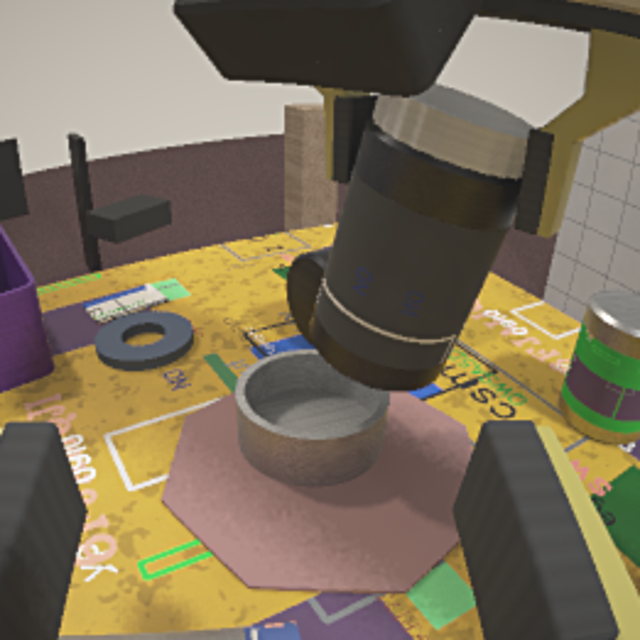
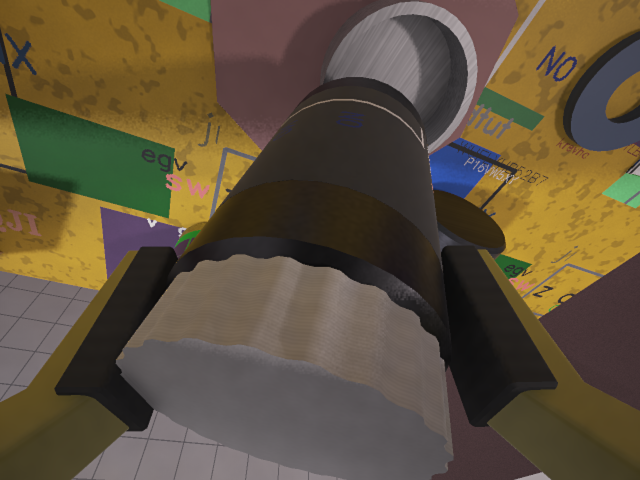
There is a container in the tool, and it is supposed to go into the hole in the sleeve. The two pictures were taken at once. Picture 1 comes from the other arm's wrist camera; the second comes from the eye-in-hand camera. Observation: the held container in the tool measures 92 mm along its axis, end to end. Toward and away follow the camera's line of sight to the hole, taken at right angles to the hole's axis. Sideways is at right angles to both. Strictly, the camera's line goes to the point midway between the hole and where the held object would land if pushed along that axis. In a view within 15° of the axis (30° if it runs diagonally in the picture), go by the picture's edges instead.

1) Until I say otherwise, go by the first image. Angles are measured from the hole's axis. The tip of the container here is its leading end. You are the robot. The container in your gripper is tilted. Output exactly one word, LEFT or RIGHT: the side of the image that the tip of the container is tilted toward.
LEFT
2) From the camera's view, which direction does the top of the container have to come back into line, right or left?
Left
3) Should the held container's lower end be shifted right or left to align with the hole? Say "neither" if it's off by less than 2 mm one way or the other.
Left
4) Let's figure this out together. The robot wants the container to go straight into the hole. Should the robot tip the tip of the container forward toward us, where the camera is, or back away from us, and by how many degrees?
Forward toward us, 6.7 degrees.
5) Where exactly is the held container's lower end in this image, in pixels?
[376, 346]
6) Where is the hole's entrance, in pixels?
[313, 389]
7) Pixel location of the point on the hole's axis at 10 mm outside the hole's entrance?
[313, 367]
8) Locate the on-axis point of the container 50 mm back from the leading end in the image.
[421, 227]
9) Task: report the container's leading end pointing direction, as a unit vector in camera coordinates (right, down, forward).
[-0.18, 0.68, 0.71]
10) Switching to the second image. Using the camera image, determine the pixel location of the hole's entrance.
[397, 98]
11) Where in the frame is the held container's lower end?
[353, 151]
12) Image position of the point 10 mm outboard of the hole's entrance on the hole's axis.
[403, 106]
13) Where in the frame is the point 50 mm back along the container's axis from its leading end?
[327, 241]
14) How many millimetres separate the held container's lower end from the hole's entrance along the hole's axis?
20.9 mm
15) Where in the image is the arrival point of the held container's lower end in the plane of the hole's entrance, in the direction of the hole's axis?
[347, 129]
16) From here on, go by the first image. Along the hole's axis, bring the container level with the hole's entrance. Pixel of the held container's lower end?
[370, 393]
